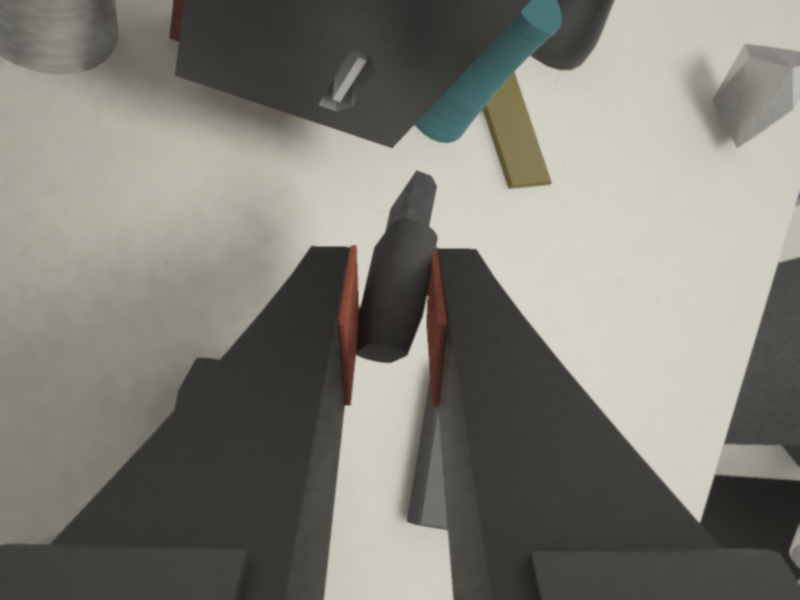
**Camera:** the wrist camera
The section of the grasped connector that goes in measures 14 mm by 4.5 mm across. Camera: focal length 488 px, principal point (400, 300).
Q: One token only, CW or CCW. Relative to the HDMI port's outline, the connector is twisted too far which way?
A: CCW

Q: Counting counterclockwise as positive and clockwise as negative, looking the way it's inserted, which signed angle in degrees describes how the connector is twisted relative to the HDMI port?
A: 11°

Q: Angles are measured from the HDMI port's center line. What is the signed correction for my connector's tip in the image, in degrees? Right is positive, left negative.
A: -10°

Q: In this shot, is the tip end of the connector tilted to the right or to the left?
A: It's tilted to the right.

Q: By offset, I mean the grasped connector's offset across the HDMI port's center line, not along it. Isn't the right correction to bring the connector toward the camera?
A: Yes

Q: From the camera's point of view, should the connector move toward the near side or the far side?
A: Toward the near side.

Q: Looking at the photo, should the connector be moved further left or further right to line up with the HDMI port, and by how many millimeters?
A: Further left, 11.9 mm

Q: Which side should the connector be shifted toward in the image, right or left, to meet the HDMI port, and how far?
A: Left, 11.9 mm

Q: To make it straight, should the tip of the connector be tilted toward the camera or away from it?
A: The tip should be tilted 2° toward the camera.
